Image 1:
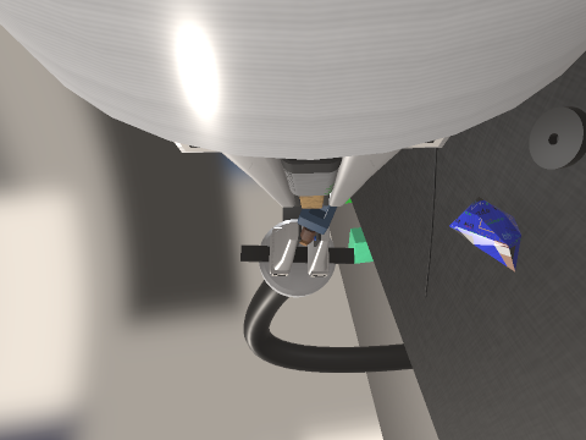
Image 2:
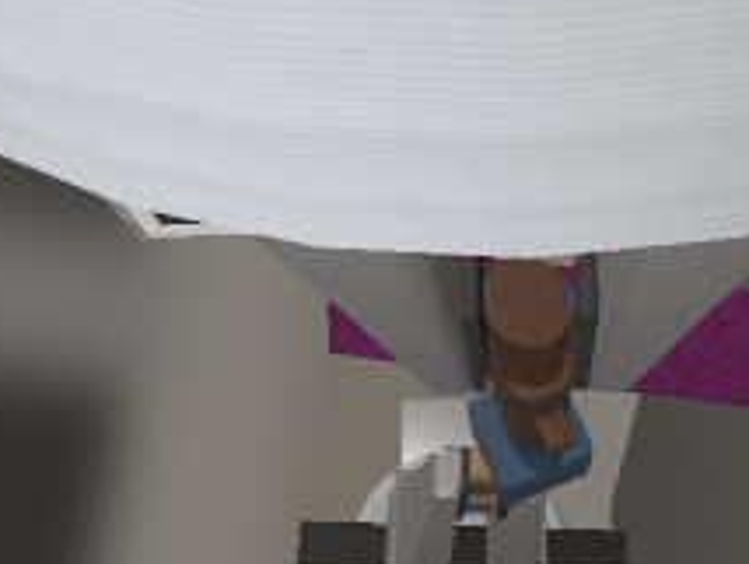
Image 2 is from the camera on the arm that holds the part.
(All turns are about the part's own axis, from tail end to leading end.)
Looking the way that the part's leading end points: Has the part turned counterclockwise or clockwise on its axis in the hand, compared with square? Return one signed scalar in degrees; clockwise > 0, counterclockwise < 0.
-23

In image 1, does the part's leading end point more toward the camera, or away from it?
toward

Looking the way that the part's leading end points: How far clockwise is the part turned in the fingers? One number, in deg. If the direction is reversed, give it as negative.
-23

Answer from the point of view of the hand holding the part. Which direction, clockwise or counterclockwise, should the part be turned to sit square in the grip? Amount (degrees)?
clockwise, 23°

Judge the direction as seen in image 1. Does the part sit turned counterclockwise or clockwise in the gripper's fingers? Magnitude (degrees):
clockwise, 23°
